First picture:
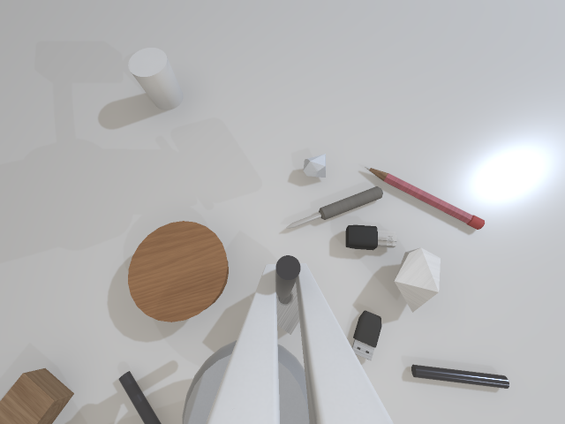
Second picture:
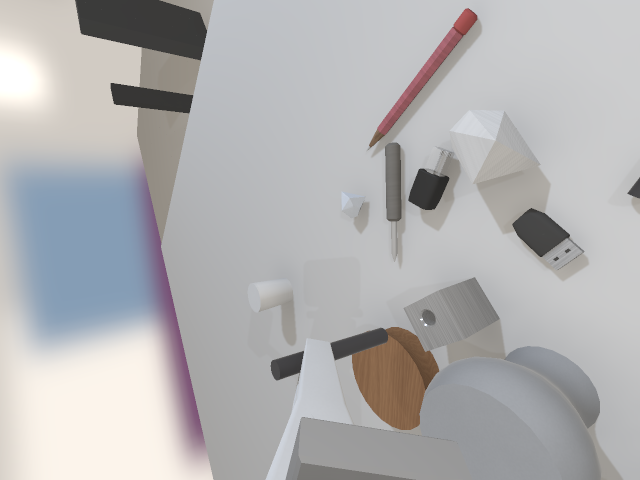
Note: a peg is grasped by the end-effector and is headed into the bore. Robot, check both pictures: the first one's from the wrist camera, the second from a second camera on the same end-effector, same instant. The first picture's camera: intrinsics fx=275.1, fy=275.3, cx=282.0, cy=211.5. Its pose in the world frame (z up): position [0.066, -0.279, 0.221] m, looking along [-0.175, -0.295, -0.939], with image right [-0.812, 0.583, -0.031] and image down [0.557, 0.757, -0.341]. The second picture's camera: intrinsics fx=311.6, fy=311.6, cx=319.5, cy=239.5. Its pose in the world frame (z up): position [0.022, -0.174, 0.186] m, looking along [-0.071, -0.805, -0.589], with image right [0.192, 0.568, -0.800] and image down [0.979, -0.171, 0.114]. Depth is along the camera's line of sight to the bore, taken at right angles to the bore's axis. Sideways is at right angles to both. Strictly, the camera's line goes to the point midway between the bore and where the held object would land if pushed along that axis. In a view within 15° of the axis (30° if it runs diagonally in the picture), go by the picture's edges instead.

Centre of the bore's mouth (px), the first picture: (285, 296)
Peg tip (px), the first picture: (283, 290)
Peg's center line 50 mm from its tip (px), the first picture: (287, 273)
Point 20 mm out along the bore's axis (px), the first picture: (284, 295)
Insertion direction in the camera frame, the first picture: [0.03, 0.34, 0.94]
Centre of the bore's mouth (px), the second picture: (427, 318)
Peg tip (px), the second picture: (382, 335)
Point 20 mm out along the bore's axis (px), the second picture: (405, 328)
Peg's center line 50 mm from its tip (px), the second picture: (296, 363)
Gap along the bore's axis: 0.0361 m
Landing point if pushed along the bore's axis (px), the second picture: (425, 316)
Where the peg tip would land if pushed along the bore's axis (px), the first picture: (285, 294)

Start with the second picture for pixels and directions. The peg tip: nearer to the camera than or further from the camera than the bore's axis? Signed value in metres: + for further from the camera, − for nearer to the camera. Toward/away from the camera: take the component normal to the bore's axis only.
+0.0008

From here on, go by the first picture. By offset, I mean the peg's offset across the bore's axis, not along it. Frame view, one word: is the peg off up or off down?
up

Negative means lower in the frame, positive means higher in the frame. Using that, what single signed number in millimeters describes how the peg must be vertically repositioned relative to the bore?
-1.4 mm
